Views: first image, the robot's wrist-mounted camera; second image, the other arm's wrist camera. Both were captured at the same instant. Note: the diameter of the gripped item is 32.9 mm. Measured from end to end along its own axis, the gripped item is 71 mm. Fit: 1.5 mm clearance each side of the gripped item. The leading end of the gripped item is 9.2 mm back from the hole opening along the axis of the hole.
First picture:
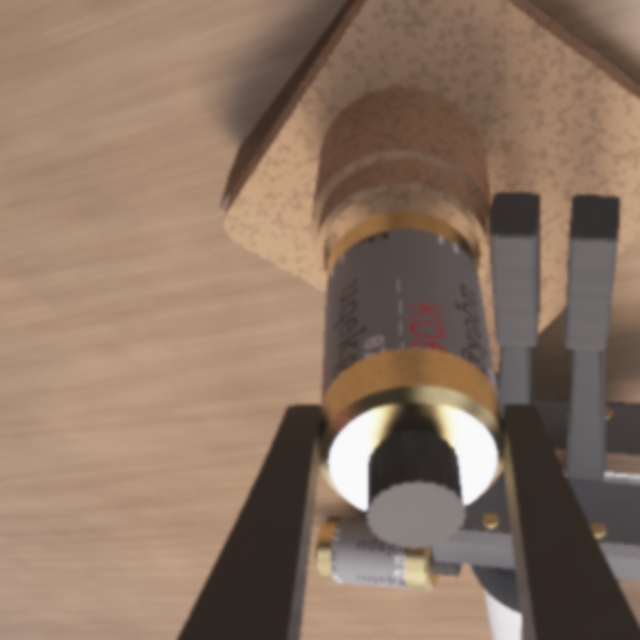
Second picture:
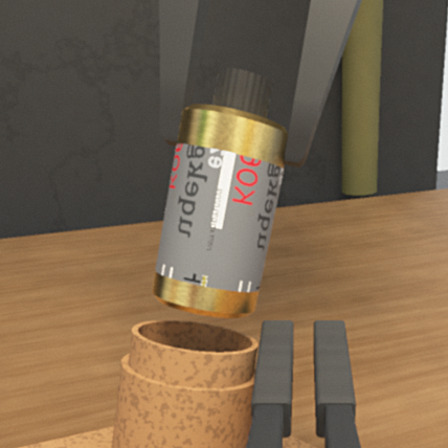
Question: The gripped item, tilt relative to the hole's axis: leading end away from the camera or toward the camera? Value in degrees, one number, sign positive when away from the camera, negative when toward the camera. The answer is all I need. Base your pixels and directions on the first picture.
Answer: 1
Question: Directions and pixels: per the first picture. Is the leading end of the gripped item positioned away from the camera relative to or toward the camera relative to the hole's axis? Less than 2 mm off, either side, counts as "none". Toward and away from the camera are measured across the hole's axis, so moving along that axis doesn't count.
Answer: toward
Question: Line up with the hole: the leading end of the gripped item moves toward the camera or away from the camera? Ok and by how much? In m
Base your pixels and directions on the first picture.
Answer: away, 0.003 m
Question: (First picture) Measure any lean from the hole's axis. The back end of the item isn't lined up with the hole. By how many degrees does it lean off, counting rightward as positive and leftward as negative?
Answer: +2°
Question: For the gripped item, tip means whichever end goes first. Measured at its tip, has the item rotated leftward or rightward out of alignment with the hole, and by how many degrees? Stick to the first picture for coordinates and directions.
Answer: Leftward, 2°
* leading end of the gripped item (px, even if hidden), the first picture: [402, 271]
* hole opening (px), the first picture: [401, 259]
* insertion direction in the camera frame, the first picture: [0.00, -0.69, 0.73]
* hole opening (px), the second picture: [196, 335]
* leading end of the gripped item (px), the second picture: [203, 306]
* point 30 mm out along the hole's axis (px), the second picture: [209, 241]
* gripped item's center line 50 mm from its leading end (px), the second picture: [232, 147]
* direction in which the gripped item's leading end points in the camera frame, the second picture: [-0.21, 0.97, 0.16]
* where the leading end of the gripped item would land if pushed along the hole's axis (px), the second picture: [199, 333]
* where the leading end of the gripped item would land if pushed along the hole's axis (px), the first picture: [402, 247]
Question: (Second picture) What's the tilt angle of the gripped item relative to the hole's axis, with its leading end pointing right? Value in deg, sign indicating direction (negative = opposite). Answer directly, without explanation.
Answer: -2
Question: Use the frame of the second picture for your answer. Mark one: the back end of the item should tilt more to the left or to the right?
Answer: left
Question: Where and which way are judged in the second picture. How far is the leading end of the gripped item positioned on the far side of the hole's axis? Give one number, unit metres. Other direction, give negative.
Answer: 0.003
